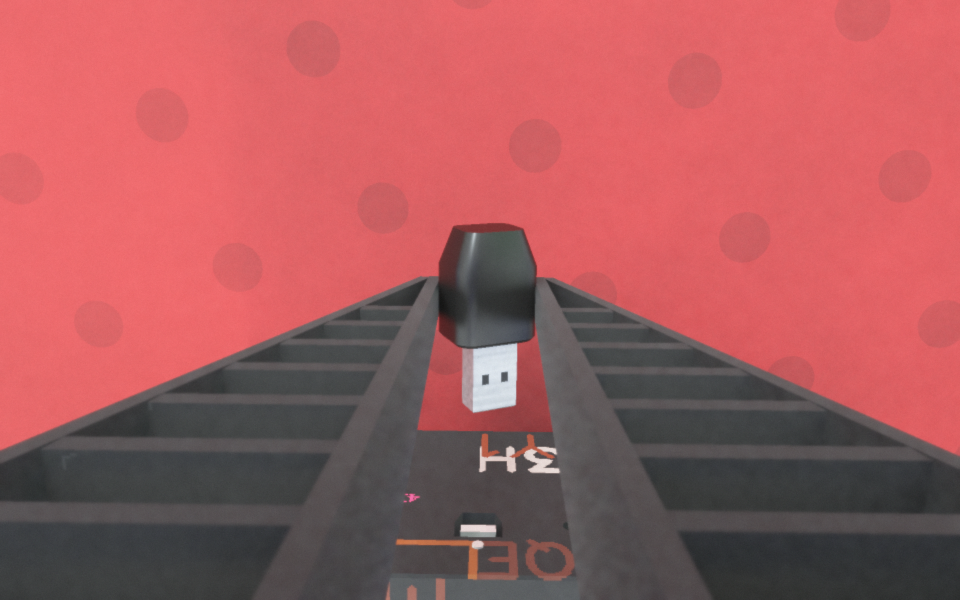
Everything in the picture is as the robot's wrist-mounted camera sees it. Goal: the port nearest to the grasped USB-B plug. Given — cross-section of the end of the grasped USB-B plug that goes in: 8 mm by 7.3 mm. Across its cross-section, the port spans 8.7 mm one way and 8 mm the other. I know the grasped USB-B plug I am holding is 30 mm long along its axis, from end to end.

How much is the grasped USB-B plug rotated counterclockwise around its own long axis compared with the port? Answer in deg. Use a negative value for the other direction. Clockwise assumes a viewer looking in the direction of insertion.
25
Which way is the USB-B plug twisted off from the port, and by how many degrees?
Counterclockwise, 25°
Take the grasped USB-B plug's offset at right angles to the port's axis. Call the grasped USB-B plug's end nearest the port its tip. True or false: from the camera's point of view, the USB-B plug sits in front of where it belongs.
True
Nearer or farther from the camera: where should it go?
farther
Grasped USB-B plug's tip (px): (485, 402)
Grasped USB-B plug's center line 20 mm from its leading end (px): (487, 290)
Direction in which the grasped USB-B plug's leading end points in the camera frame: [-0.01, 0.97, 0.25]
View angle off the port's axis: 58°
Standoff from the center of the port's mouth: 25 mm
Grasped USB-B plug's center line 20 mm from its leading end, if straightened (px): (486, 290)
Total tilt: 0°
